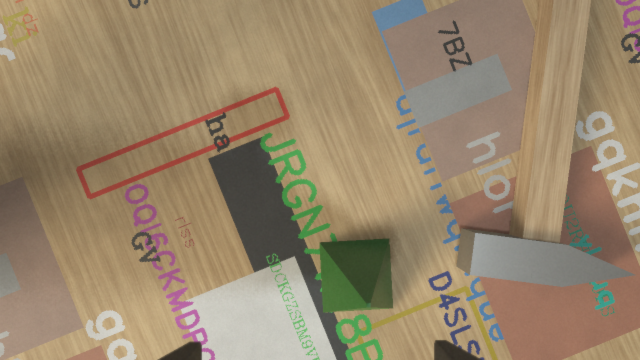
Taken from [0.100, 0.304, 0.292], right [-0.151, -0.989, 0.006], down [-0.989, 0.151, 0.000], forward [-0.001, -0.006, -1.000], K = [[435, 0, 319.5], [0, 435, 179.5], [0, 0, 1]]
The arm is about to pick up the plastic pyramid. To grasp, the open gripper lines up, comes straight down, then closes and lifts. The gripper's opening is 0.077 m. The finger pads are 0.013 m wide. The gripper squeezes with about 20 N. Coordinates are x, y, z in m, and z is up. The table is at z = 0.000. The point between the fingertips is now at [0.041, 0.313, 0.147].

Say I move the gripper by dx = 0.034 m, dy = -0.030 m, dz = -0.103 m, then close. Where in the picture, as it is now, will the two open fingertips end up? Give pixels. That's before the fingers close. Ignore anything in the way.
[293, 218] and [428, 217]

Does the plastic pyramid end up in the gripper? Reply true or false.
false

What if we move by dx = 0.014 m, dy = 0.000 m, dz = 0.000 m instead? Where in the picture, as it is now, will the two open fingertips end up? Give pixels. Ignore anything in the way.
[195, 317] and [427, 315]

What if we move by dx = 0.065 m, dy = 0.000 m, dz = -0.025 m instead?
[193, 167] and [391, 166]
